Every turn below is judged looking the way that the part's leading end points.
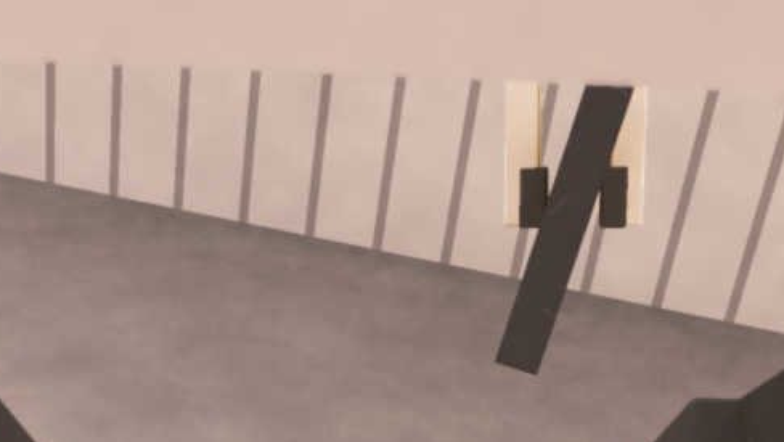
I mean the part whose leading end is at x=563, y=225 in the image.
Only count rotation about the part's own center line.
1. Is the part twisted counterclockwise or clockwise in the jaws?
Counterclockwise

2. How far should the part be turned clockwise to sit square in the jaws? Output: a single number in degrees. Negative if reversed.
+17

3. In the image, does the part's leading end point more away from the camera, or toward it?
Toward
